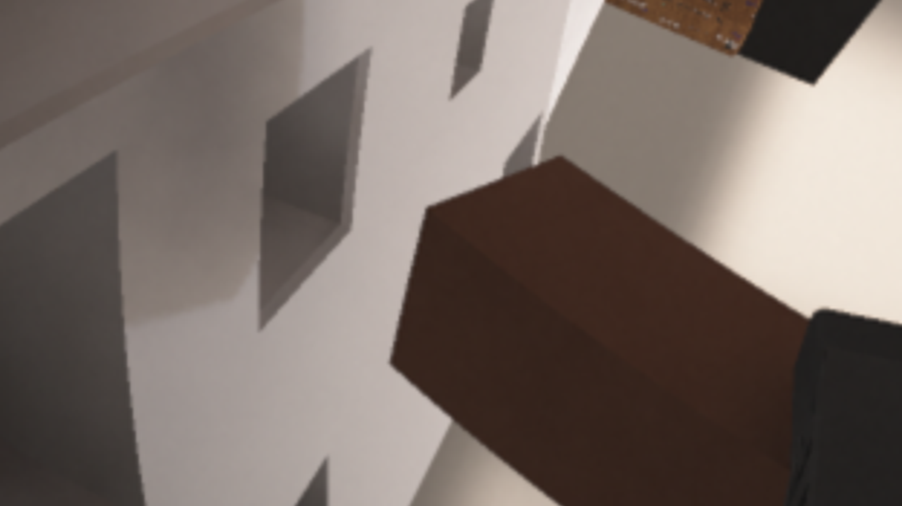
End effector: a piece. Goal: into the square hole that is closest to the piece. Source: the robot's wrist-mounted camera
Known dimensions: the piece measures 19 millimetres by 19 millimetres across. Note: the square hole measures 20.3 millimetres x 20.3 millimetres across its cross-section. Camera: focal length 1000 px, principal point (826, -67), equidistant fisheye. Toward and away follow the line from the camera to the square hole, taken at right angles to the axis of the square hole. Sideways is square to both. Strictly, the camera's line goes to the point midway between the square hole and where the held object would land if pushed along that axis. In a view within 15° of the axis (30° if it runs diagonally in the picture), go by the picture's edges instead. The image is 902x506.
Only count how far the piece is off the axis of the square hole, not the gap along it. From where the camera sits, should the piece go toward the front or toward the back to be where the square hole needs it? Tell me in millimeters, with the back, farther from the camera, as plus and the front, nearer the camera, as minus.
-2 mm

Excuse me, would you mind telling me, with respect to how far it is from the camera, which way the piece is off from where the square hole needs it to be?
Too far from the camera

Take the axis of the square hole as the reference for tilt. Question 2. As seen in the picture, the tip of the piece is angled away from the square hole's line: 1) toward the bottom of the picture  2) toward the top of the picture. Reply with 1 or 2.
2

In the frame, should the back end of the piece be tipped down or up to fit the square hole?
up

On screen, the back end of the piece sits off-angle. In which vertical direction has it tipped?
Down

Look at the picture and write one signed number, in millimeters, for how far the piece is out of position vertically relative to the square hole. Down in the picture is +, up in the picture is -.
+2 mm

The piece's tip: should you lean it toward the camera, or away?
toward
